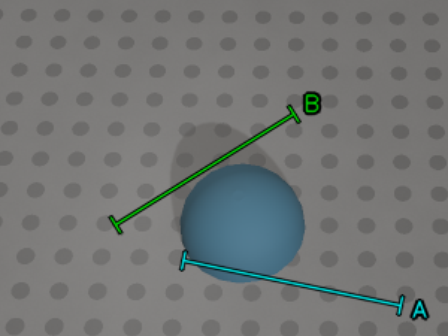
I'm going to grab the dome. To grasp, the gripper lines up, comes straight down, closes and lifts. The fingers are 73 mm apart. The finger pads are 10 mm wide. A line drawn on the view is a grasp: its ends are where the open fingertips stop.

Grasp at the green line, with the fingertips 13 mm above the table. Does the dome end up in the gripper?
No
